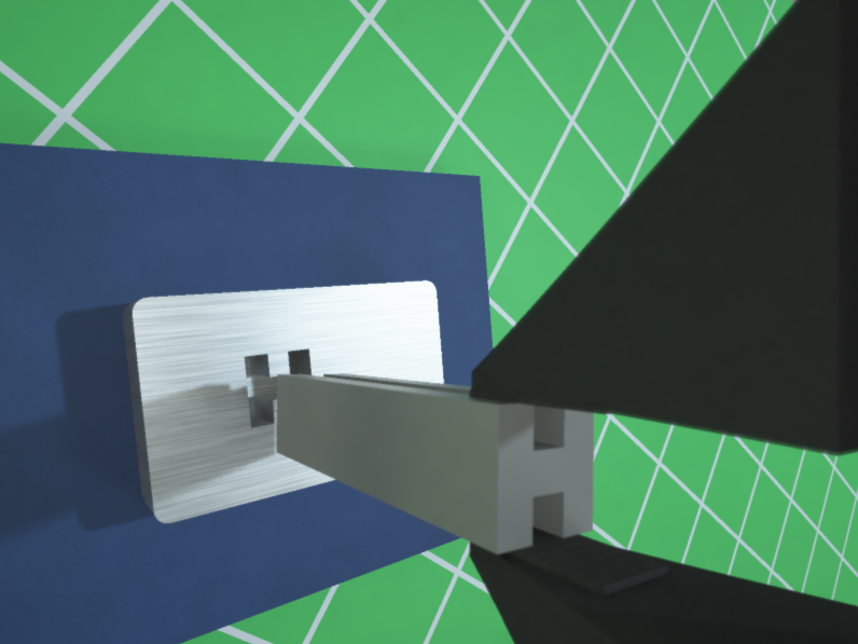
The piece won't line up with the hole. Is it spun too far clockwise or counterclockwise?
It's spun 7° too far clockwise.

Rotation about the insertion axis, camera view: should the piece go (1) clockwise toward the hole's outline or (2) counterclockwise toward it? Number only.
2

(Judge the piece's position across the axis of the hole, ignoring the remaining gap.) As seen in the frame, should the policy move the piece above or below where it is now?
Above

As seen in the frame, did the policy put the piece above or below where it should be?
Below

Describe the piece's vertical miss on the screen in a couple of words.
Too far down

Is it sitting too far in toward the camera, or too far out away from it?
Too far out away from it
